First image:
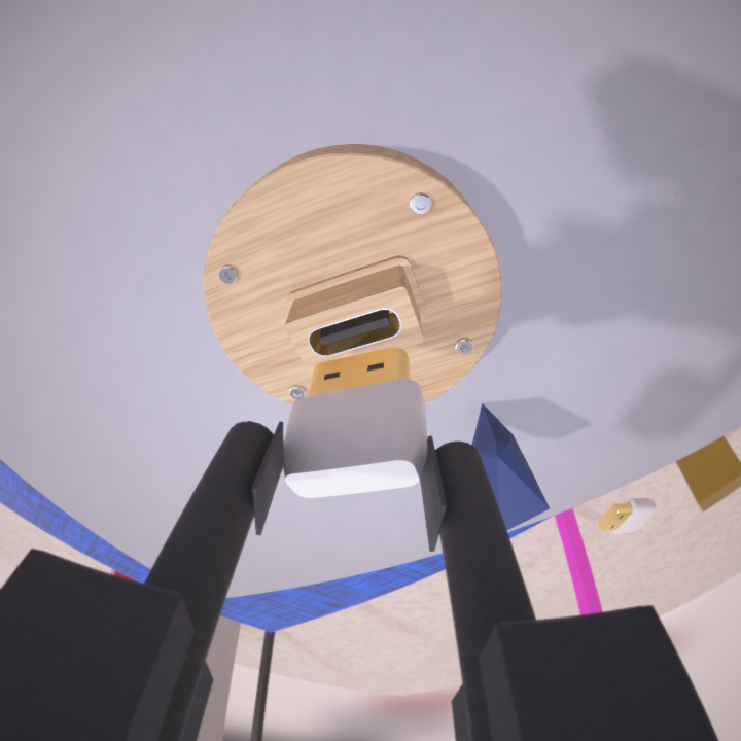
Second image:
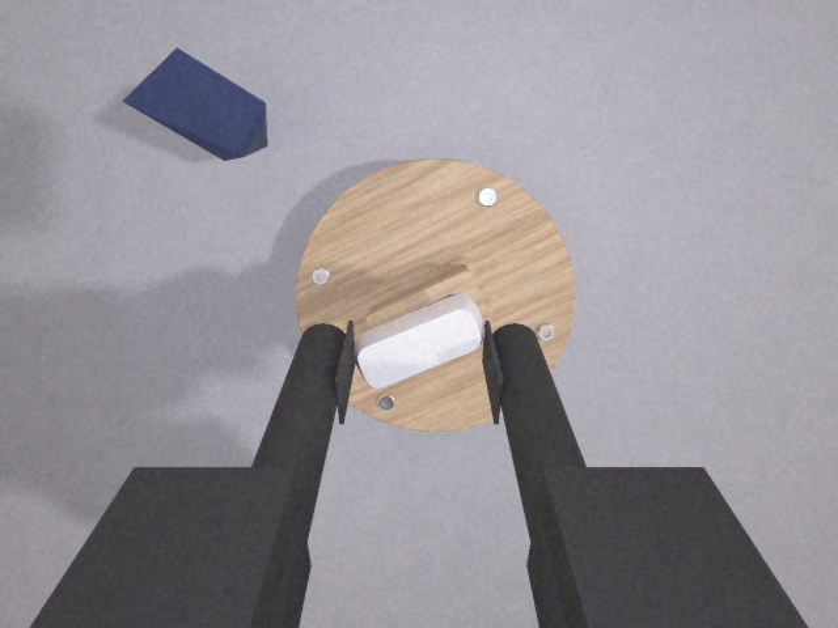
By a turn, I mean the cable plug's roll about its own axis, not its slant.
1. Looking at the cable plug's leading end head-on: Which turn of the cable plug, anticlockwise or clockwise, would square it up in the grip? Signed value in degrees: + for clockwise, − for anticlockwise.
-23
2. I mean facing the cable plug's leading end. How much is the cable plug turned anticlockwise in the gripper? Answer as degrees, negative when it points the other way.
-23
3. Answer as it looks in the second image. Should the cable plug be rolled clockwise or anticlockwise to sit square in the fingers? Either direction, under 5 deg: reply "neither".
Clockwise
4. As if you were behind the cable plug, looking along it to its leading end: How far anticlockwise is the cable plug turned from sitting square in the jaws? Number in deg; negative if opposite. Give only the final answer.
23
